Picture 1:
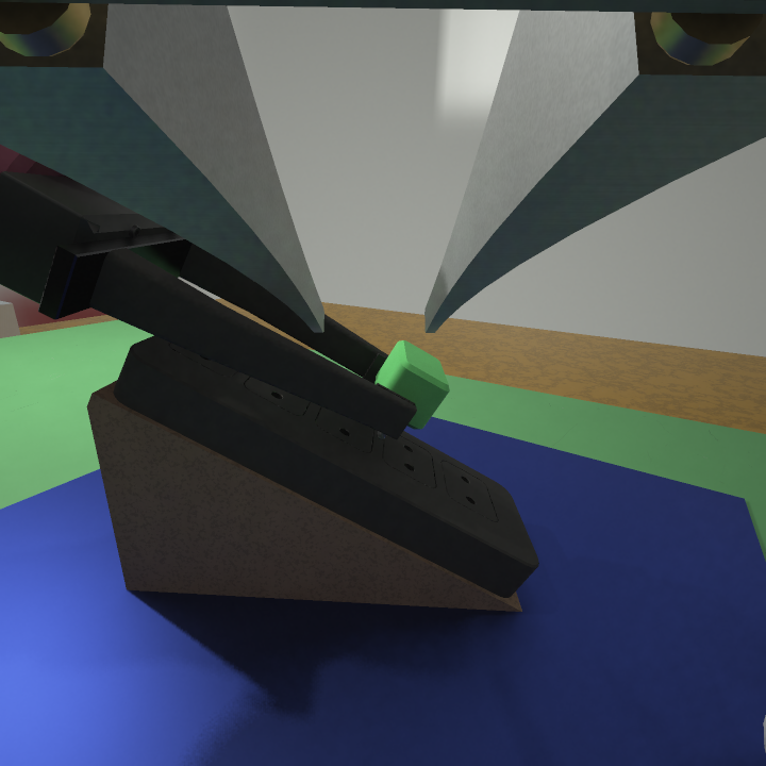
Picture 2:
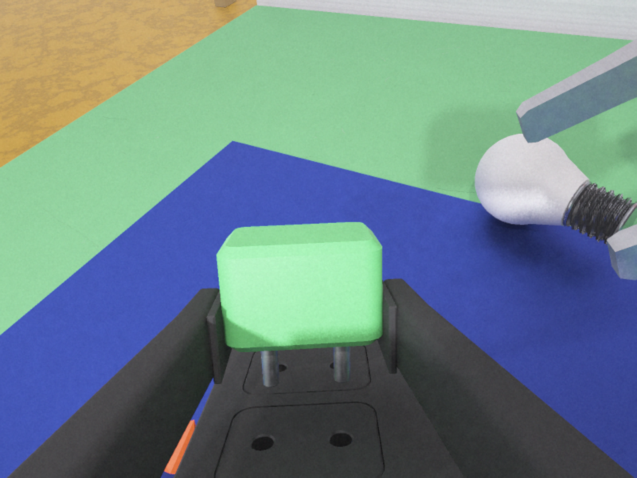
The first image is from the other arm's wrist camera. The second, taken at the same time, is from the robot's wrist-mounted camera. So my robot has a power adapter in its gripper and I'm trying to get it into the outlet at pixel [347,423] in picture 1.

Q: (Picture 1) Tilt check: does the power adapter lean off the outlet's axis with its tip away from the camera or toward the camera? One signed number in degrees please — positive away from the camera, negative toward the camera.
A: 1.4
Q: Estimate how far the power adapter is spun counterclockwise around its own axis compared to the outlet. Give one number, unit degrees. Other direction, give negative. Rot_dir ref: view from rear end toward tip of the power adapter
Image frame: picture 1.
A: 3.5
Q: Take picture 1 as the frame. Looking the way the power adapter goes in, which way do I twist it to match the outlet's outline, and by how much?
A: Clockwise, 3.5°
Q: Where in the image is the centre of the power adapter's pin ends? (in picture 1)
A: (379, 427)
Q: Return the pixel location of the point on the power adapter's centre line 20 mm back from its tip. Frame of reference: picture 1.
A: (401, 396)
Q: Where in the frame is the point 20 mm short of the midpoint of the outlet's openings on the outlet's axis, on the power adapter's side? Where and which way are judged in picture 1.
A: (367, 391)
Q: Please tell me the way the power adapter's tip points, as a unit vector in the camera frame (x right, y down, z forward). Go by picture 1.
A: [-0.51, 0.79, 0.33]
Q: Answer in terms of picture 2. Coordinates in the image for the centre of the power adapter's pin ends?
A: (307, 382)
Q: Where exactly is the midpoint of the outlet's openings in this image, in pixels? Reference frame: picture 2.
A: (301, 440)
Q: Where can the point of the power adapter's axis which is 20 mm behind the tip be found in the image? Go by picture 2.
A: (303, 312)
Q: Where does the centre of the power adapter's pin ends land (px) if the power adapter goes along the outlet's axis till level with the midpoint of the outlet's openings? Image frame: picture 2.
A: (308, 404)
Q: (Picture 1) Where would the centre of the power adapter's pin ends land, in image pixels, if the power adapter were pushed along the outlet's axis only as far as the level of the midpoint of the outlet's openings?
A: (372, 438)
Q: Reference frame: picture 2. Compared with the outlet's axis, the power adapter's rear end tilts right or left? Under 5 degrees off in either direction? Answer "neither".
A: neither
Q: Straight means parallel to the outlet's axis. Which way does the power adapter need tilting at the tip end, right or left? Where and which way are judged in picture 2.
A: Right
